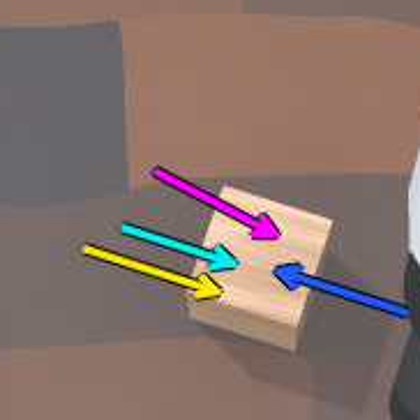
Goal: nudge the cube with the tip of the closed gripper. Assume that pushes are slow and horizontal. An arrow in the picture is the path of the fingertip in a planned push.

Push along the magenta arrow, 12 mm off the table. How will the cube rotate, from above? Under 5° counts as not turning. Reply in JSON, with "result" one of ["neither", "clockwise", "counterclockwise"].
{"result": "clockwise"}
